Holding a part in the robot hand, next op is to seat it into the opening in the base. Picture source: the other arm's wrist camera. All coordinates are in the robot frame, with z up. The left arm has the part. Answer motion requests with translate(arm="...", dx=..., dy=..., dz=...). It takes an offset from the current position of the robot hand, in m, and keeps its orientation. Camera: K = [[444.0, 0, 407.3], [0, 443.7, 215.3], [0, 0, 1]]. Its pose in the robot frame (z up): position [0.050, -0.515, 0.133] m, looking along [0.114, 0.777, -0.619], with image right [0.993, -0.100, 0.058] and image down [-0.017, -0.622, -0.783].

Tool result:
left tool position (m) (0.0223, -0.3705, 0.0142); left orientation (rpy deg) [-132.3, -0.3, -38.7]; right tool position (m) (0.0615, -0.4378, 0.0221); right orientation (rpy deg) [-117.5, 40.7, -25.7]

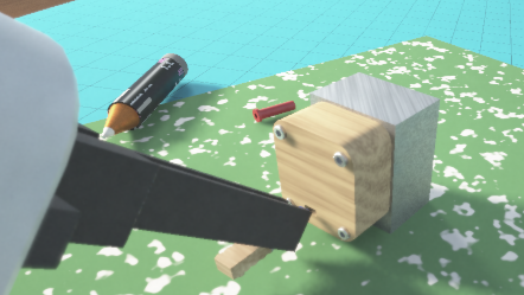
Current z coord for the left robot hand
0.0142 m
